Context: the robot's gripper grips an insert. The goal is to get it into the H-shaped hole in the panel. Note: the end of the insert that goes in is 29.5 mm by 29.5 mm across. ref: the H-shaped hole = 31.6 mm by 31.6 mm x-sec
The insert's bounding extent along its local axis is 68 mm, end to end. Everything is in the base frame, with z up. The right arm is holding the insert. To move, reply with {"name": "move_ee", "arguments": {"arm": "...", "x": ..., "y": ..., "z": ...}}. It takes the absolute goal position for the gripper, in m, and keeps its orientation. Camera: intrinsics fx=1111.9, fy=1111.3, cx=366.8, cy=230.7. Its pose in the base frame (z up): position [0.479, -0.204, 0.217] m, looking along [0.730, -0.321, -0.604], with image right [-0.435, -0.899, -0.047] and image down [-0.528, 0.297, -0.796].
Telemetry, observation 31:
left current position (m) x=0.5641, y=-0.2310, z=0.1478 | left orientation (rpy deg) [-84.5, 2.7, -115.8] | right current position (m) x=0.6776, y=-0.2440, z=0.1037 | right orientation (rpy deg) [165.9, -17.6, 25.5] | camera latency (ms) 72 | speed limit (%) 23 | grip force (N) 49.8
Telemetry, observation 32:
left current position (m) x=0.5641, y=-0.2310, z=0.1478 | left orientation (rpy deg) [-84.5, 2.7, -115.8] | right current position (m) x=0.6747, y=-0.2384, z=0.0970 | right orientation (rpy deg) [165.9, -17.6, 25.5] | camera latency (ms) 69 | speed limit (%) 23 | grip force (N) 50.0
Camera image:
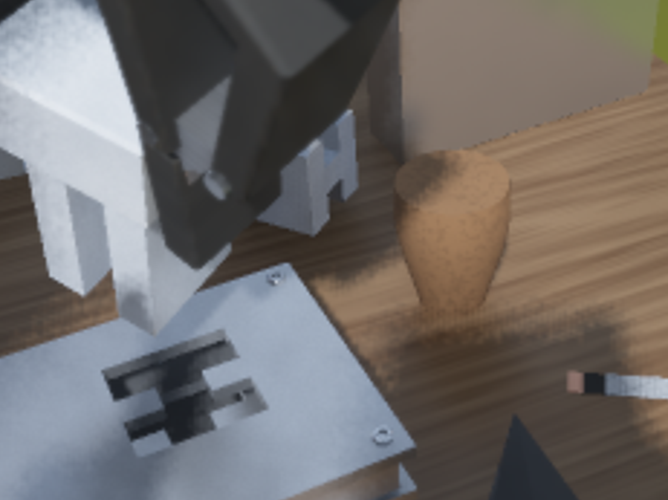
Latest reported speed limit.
23%
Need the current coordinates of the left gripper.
x=0.5641, y=-0.2310, z=0.1478
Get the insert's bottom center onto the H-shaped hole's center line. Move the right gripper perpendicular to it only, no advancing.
{"name": "move_ee", "arguments": {"arm": "right", "x": 0.6601, "y": -0.2391, "z": 0.0970}}
